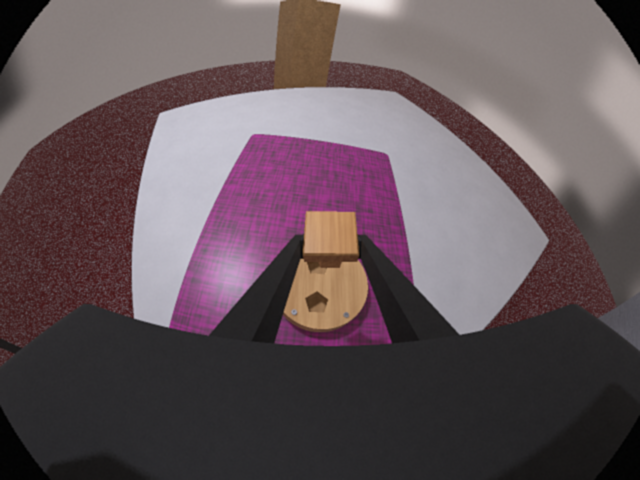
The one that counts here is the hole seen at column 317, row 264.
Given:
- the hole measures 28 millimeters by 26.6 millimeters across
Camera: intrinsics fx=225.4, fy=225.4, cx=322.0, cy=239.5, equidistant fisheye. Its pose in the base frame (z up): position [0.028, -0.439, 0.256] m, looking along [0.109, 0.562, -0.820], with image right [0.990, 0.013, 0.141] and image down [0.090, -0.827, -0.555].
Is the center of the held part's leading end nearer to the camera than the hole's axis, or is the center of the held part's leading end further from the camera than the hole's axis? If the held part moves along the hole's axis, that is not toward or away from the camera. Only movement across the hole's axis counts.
nearer

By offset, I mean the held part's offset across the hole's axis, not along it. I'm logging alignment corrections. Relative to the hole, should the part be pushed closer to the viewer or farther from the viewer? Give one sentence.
It should be pushed farther from the viewer.

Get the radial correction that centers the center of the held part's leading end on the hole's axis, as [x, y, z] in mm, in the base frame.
[-0.3, 37.3, 0.0]

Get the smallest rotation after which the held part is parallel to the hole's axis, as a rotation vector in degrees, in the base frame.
[-2, 9, 0]

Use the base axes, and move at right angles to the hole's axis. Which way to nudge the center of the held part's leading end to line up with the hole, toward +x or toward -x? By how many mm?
0.3 mm -x
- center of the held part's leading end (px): [330, 256]
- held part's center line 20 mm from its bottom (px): [330, 243]
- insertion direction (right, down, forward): [-0.14, 0.55, 0.82]

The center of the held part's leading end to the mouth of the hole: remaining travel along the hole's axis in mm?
Can't tell exactly at this size: roughly 68 to 96 mm. A closer look would settle it.
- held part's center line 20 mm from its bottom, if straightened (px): [334, 242]
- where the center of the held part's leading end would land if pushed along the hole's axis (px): [317, 293]
